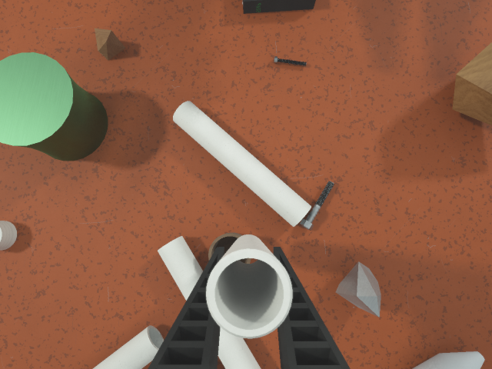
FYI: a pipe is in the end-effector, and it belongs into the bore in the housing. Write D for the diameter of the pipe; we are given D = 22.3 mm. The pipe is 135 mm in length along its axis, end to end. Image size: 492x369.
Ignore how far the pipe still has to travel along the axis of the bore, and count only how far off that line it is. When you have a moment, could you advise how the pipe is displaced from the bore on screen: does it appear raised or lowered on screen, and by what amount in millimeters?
Raised, 4.5 mm

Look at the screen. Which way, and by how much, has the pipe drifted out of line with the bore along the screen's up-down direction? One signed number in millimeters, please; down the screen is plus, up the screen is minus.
-4.5 mm

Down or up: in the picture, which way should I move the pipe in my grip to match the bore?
down

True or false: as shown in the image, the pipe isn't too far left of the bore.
True

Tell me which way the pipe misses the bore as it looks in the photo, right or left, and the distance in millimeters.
Right, 13.8 millimeters

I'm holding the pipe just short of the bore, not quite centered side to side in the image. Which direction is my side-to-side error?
Rightward.
